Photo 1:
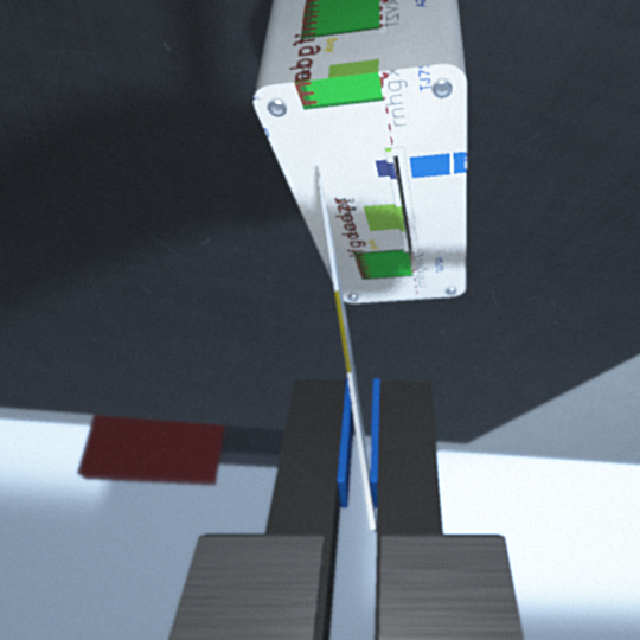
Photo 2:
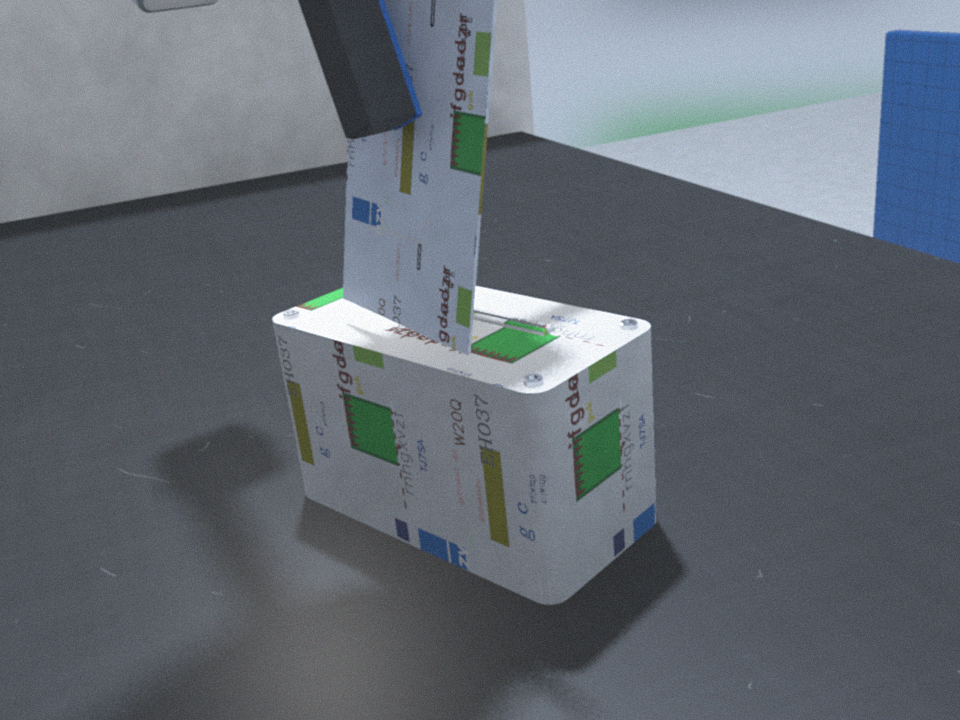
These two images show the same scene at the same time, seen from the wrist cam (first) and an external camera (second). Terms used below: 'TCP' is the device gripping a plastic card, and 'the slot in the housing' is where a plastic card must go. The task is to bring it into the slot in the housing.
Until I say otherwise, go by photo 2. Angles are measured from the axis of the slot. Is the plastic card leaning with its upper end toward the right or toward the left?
Its upper end is leaning toward the right.
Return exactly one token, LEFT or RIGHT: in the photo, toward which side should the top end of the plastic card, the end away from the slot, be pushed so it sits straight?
LEFT
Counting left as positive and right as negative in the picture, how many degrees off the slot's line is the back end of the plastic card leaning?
-10°
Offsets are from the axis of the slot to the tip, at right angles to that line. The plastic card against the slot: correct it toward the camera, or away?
away
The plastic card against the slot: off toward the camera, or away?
toward the camera
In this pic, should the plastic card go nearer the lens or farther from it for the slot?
Farther
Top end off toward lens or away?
away
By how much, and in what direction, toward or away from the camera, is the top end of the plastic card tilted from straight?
4° away from the camera
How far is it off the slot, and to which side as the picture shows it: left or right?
18 mm to the left
